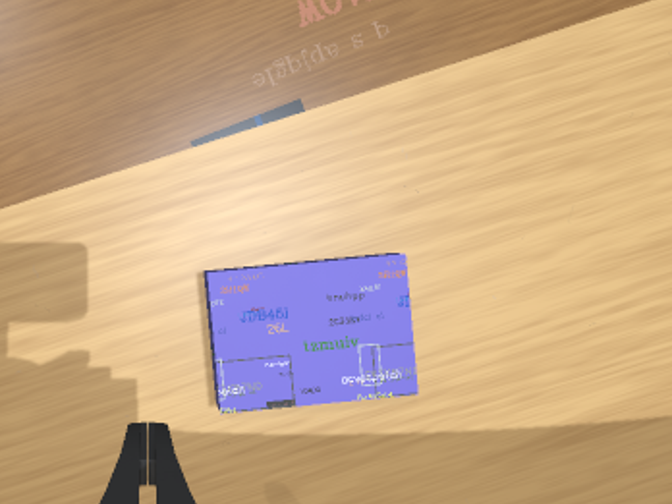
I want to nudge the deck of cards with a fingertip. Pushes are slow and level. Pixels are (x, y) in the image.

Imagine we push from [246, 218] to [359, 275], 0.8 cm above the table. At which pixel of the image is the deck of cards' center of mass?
[307, 330]

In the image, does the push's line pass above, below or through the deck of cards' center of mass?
Above it

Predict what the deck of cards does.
It slides, and turns clockwise by about 15° (seen from above).
